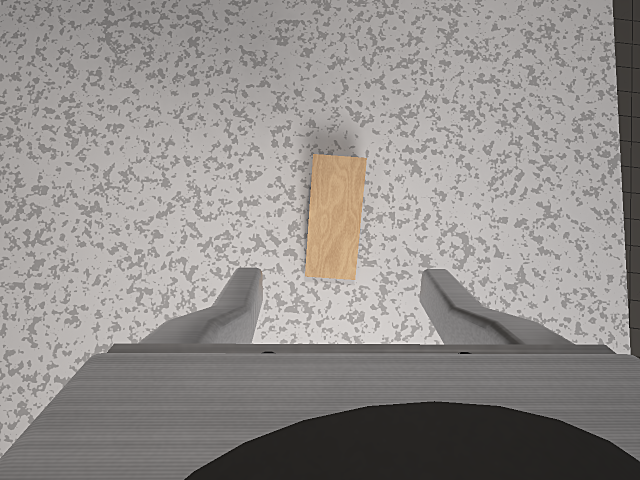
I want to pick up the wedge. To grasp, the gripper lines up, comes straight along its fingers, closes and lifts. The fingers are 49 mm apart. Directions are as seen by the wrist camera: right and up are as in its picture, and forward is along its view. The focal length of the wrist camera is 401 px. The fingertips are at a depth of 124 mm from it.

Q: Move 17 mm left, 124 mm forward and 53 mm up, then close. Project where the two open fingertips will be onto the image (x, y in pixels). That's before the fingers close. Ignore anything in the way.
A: (264, 177) and (343, 178)

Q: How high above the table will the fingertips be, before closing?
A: 10 mm

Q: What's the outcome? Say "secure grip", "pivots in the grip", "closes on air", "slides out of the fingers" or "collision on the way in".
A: collision on the way in
